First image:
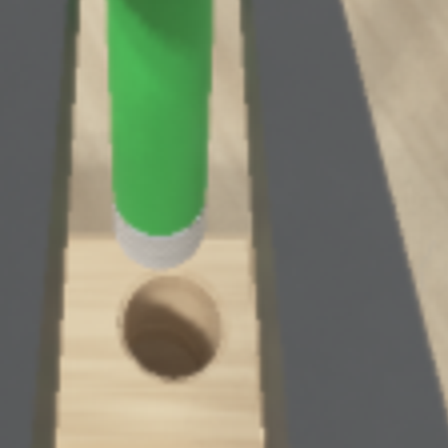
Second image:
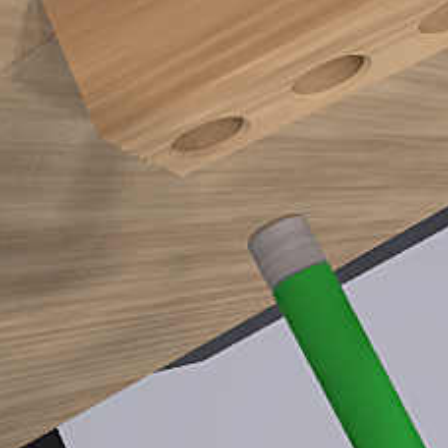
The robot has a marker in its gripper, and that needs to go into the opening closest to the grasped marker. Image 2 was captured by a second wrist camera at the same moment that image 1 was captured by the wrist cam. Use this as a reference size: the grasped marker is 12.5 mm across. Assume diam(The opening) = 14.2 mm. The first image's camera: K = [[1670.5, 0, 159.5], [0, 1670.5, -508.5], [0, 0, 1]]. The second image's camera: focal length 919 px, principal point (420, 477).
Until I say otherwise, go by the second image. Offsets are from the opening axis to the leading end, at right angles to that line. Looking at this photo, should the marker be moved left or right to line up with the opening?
It should be moved left.
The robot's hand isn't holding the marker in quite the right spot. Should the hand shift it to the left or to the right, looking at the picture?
It should shift it to the left.
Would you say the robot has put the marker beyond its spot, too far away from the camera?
Yes
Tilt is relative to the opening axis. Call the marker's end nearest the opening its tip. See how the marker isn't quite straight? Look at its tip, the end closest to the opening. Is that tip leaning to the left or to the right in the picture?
Left
